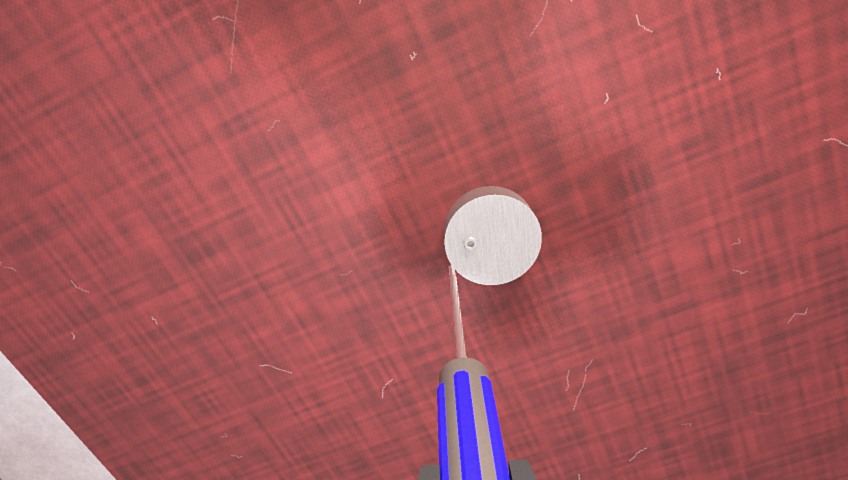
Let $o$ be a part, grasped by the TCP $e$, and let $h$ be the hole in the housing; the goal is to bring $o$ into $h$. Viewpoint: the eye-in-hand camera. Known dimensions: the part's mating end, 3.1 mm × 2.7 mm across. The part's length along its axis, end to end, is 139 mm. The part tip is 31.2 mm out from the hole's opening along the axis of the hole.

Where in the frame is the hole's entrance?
(470, 244)

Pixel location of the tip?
(451, 267)

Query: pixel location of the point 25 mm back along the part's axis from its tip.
(454, 294)

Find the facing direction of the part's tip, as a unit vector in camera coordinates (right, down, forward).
[0.01, -0.38, 0.92]

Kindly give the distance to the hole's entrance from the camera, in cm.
24.5 cm

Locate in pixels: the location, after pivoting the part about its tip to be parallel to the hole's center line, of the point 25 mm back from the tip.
(453, 292)

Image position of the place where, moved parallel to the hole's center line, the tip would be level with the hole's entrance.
(449, 242)

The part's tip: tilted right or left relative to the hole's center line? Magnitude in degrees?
0 degrees

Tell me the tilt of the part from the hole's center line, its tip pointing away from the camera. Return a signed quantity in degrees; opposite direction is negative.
-2

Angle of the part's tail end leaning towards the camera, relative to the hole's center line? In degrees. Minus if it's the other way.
-2

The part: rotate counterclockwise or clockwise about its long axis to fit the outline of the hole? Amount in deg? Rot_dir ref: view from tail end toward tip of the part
Can't tell exactly from this view: probably between 4 degrees clockwise and 38 degrees counterclockwise. I'd look again from closer, or from another side.

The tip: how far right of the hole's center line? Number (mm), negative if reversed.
-11

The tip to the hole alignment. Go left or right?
Right

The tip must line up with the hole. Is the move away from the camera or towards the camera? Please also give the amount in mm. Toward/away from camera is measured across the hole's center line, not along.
Away, 3 mm

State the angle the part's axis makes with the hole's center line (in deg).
2 degrees
